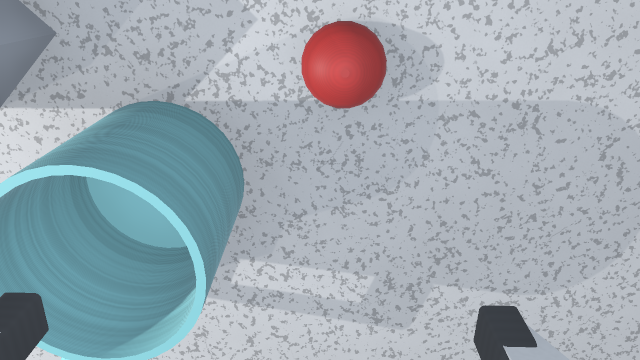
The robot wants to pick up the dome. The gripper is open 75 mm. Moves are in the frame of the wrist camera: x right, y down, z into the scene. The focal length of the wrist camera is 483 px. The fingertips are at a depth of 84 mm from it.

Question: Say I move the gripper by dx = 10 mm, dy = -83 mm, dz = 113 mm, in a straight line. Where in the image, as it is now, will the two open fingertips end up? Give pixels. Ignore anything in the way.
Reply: (227, 33) and (410, 38)

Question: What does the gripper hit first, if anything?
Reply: Nothing
